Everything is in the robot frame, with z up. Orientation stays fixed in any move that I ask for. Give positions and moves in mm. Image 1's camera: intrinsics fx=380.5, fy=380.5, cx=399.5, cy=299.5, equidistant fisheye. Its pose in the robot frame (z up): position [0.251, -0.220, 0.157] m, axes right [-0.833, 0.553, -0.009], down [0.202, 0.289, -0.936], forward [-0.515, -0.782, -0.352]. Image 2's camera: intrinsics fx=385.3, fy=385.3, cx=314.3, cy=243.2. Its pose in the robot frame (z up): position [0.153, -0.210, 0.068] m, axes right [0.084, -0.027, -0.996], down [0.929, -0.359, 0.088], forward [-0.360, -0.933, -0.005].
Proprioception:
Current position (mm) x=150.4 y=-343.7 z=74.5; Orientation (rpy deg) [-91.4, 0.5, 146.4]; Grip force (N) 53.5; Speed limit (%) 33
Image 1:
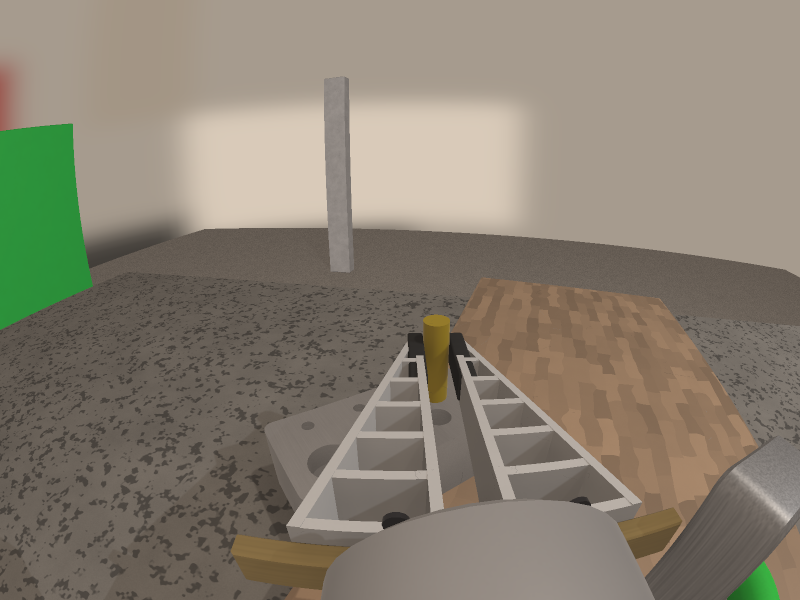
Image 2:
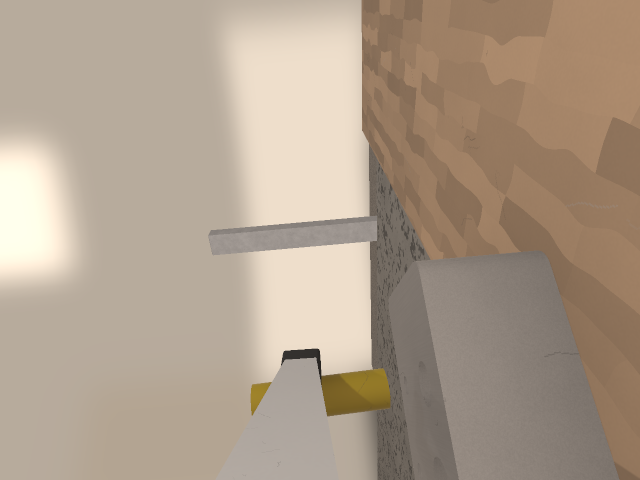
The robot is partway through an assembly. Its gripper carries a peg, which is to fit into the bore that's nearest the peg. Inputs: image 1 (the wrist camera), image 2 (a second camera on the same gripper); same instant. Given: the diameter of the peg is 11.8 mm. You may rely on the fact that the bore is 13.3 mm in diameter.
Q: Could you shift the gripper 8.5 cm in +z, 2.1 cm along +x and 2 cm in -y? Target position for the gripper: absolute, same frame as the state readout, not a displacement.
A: x=171.4 y=-363.7 z=159.5

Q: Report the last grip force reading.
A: 53.5 N
